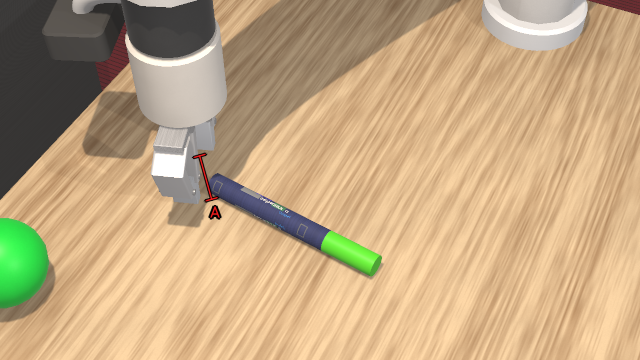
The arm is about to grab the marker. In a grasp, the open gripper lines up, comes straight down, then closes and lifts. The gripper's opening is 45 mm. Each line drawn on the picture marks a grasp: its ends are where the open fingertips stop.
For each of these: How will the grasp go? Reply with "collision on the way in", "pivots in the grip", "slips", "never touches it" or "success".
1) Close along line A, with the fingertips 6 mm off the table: collision on the way in
